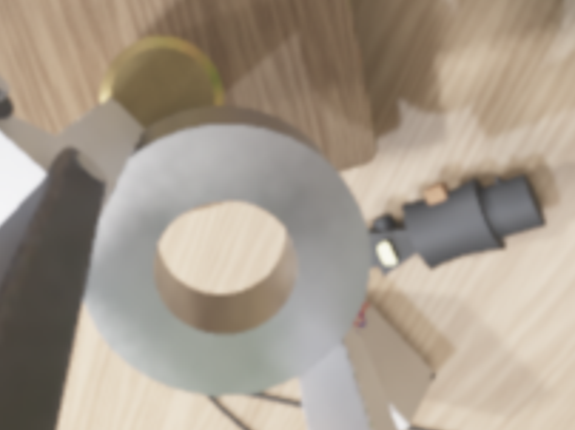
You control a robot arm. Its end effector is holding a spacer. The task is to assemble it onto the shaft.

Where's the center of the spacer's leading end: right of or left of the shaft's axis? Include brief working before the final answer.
Leading end at [221, 235], shaft at [162, 101]
Gap along the axis ≈ 3.7 mm
Pushed straight on, it lands at [220, 230]
Its miss has a component of 55.8 px right
Scale that way ≈ 4.9 px/mm
Offset = 55.8 / 4.9 = 11.4 mm
Answer: Right
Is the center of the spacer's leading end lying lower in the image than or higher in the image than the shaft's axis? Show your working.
Leading end at [221, 235], shaft at [162, 101]
Gap along the axis ≈ 3.7 mm
Pushed straight on, it lands at [220, 230]
Its miss has a component of 129.9 px down in the image
Scale that way ≈ 4.85 px/mm
Offset = 129.9 / 4.85 = 26.8 mm
Answer: Lower
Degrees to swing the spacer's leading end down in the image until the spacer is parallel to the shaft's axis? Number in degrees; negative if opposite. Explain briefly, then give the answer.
Leading end at [221, 235]
10 mm back along its center line: [223, 252]
If it were straight, that would be at [225, 249]
The difference has a component of 3.6 px down in the image
At about 4.98 px/mm, that's 3.6 / 4.98 = 0.7 mm
Its back end leans asin(0.7 / 10) = 4° that way, so its leading end points up in the image
Answer: 4
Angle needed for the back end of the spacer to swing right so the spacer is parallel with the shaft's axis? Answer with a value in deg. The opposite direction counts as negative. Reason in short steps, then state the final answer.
Leading end at [221, 235]
10 mm back along its center line: [223, 252]
If it were straight, that would be at [225, 249]
The difference has a component of 2.0 px left
At about 5.19 px/mm, that's 2.0 / 5.19 = 0.4 mm
Its back end leans asin(0.4 / 10) = 2° that way, so its leading end points right
Answer: 2
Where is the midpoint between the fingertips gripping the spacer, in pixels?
[222, 244]
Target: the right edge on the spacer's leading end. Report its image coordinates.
[349, 233]
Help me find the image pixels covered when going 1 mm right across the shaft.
5.1
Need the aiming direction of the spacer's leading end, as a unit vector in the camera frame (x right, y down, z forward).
[-0.04, -0.36, 0.93]
